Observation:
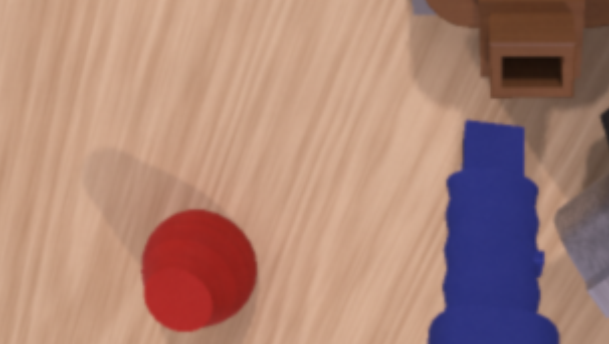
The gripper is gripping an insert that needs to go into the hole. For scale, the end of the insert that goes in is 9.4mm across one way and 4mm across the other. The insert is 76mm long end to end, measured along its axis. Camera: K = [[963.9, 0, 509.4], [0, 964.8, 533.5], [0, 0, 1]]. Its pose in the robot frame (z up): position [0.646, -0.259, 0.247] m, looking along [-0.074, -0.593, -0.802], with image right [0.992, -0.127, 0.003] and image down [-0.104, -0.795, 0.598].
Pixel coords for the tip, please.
(493, 133)
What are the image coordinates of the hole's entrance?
(532, 72)
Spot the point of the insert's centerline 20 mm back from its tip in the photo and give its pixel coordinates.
(492, 228)
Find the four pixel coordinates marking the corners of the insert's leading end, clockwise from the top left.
(466, 119), (522, 126), (519, 145), (463, 139)
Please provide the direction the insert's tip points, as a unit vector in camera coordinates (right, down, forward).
[0.00, -0.89, 0.45]
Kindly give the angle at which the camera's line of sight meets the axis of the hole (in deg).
25
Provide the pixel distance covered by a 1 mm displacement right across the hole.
5.7
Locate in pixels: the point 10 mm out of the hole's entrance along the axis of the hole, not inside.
(533, 99)
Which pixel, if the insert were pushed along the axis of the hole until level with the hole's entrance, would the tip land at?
(494, 66)
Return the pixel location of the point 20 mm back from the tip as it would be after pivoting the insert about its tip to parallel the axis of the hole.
(492, 202)
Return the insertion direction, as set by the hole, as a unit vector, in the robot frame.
[0.03, 0.23, -0.97]
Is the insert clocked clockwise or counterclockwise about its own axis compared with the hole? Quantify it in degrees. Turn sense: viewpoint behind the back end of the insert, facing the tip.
9° clockwise
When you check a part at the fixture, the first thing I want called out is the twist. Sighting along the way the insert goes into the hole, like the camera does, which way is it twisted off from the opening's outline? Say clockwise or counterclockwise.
clockwise
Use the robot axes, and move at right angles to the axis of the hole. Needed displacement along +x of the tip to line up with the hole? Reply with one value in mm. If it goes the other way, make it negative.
6.5
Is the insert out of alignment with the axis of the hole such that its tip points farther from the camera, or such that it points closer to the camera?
Closer
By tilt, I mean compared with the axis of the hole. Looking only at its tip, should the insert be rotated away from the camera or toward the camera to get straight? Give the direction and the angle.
Away from the camera, 13°
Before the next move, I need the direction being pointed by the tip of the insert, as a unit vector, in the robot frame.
[0.06, 0.45, -0.89]
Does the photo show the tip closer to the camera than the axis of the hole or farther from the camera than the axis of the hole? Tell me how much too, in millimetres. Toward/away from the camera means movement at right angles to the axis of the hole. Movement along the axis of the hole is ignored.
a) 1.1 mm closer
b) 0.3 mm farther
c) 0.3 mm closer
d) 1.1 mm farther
a
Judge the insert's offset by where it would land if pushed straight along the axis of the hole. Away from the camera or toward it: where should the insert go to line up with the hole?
Away from it
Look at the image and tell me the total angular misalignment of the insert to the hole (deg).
13
